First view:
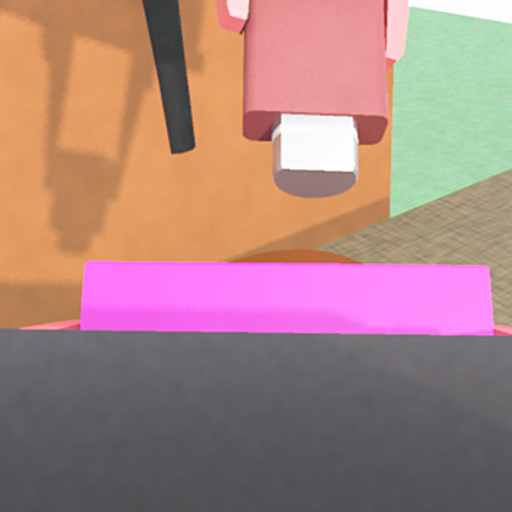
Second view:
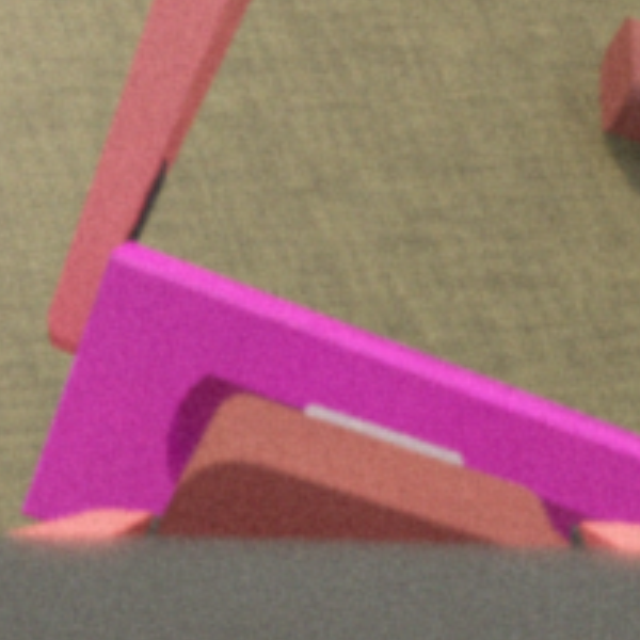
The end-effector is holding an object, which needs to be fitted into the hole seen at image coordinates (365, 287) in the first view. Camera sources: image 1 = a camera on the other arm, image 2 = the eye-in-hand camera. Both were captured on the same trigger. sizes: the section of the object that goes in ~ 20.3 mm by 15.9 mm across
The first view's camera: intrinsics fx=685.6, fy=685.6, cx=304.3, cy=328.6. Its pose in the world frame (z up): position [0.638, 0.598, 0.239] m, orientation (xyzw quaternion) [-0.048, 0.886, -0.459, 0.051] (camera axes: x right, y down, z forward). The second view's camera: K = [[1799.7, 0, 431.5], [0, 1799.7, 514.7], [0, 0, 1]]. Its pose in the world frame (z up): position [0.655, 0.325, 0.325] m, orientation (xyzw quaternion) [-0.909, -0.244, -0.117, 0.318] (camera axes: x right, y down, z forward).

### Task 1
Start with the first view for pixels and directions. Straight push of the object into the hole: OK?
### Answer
No. Move the object 11.1 mm right and 7.6 mm farther from the camera. Then guide it straight in.
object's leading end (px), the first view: (315, 180)
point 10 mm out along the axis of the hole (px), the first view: (363, 247)
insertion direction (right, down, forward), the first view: [0.01, 0.97, -0.25]
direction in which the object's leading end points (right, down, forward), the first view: [0.01, 0.97, -0.25]
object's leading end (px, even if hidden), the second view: (369, 478)
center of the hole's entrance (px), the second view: (259, 452)
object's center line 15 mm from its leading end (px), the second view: (368, 508)
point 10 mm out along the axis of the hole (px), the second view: (253, 467)
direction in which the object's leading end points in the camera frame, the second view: [-0.03, -0.22, 0.98]
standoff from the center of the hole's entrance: 24.1 mm
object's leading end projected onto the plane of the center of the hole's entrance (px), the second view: (370, 439)
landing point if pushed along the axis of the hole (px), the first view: (316, 278)
